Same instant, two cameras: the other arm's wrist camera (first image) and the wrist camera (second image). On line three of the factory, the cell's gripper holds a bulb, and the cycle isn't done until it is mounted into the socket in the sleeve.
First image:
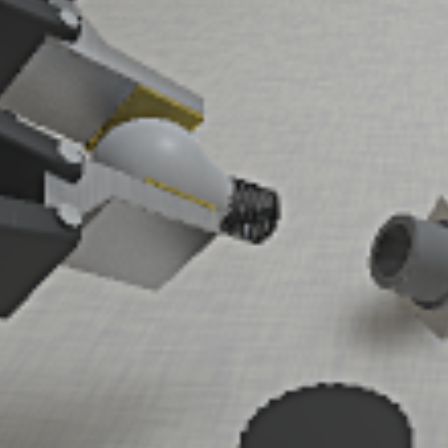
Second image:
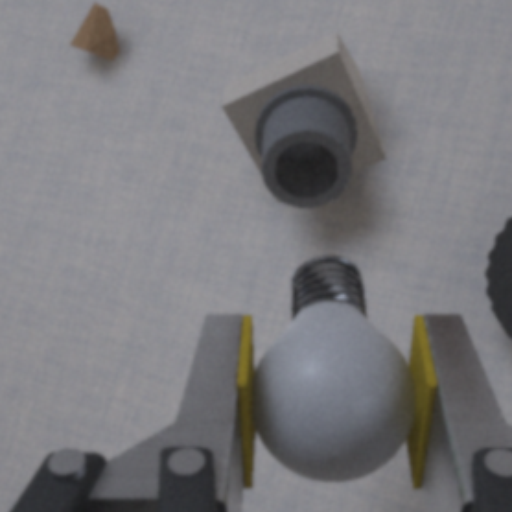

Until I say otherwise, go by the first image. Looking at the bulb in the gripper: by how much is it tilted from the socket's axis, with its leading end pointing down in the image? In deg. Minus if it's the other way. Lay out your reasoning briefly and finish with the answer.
Leading end at [266, 218]
30 mm back along its center line: [152, 181]
If it were straight, that would be at [152, 181]
The difference has a component of 0.5 px up in the image
At about 4.54 px/mm, that's 0.5 / 4.54 = 0.1 mm
Its back end leans asin(0.1 / 30) = 0° that way
Answer: 0
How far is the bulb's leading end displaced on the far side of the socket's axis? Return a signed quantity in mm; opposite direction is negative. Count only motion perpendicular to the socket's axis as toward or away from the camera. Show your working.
The first image: leading end at [266, 218], socket at [392, 250]
The second image: leading end at [327, 281], socket at [306, 170]
Let g be the gap along the axis, d the offset away from the first image's camera, and s the offset downward in the first image
s ≈ 2.2 mm
In the first image it looks 30.8 mm out along the axis: 0.81 g + 0.59 d = 30.8
In the second image it looks 3.7 mm across the axis (right is positive): -0.75 d + 0.66 s = 3.7
Solving: g = 40.2 mm, d = -3.0 mm
Answer: -3.0
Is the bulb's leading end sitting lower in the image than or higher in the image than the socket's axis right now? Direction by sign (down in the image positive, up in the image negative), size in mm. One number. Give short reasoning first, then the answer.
Leading end at [266, 218], socket at [392, 250]
Gap along the axis ≈ 40.3 mm
Pushed straight in, it lands at [396, 260]
Its miss has a component of 8.3 px down in the image
Scale that way ≈ 3.82 px/mm
Offset = 8.3 / 3.82 = 2.2 mm
Answer: 2.2
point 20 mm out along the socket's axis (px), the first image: [331, 230]
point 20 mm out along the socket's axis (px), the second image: [307, 222]
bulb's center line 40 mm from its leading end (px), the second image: [334, 444]
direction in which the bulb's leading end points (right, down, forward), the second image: [0.02, -0.71, 0.70]
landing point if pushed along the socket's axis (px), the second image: [322, 169]
